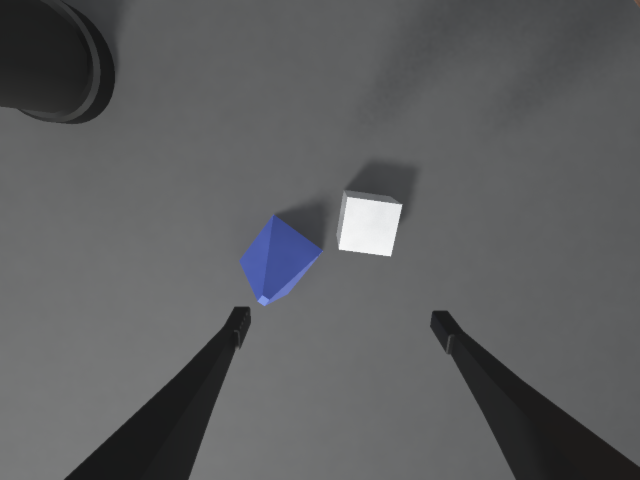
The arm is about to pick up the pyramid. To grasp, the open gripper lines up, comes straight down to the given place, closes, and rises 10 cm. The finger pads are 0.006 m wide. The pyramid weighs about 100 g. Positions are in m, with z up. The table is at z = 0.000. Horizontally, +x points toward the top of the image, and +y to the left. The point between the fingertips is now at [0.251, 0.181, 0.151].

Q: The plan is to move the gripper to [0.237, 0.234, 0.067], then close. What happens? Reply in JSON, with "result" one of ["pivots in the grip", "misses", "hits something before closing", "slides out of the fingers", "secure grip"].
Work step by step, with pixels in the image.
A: Open fingertips: [207, 271] and [318, 274]
Their height above the table: 0.067 m
Way in: clear.
The fingers overlap it by 0.013 m from their tips.
They meet a corner or a slope.
That's too steep for friction to hold.
Answer: {"result": "slides out of the fingers"}
